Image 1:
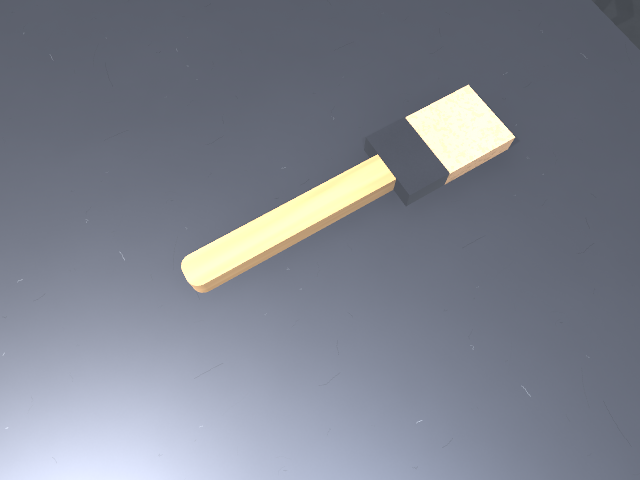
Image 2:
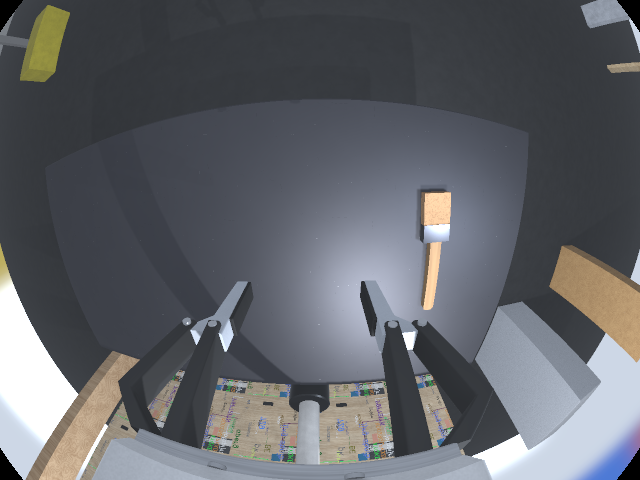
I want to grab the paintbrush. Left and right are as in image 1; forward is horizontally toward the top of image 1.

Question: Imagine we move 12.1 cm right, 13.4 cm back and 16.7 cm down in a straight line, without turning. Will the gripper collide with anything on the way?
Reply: No
